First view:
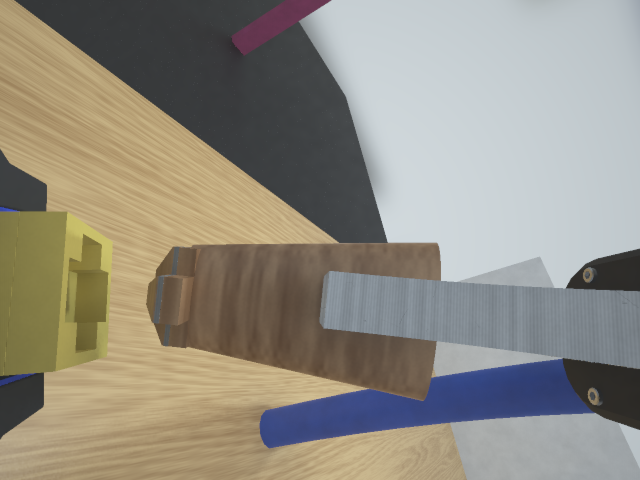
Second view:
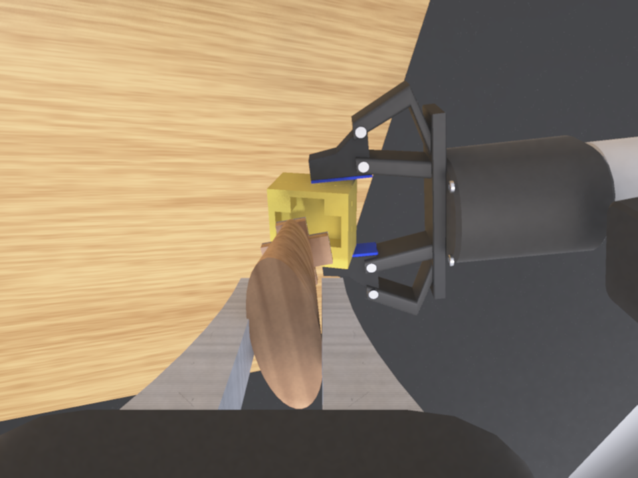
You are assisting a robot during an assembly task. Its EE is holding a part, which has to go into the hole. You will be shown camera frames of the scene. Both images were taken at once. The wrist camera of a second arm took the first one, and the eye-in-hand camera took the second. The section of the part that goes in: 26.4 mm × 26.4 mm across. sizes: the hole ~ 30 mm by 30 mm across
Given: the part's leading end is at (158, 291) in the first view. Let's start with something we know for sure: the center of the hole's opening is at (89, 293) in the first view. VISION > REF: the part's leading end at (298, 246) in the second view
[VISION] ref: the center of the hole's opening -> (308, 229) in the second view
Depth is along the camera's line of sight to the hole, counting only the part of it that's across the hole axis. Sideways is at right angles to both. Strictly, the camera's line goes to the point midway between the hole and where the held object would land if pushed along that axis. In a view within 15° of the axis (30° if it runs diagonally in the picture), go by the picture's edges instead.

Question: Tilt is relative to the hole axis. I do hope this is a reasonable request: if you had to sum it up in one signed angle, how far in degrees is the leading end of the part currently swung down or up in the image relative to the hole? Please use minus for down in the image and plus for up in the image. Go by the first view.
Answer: +8°
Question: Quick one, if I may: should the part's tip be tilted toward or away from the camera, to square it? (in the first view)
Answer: Toward
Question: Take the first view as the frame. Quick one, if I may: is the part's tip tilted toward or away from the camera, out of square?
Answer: Away
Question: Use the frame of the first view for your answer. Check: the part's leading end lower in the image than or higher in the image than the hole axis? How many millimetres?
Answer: lower, 0.1 mm
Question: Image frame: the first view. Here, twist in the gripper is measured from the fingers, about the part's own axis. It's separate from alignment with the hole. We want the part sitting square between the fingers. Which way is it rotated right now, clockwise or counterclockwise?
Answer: Right now it's rotated counterclockwise, by 10°.
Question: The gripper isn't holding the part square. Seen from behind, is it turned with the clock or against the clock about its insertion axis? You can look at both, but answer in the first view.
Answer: It's turned against the clock.
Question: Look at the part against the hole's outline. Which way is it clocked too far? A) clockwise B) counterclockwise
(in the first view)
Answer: B
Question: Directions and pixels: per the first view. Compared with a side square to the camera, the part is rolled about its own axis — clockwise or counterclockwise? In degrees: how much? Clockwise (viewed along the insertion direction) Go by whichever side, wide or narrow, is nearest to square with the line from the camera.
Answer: counterclockwise, 9 deg
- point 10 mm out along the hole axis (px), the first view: (129, 292)
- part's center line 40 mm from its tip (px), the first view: (299, 306)
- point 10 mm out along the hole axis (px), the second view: (302, 239)
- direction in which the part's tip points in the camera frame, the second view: [0.00, -0.29, 0.96]
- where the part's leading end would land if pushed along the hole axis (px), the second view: (308, 229)
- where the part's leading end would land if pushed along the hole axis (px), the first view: (89, 294)
